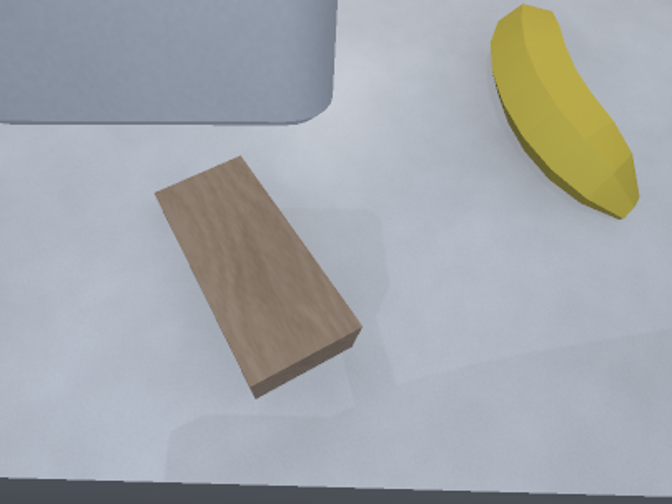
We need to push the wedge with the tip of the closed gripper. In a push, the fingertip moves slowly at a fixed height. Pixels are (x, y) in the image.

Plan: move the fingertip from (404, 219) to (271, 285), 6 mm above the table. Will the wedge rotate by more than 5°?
No.
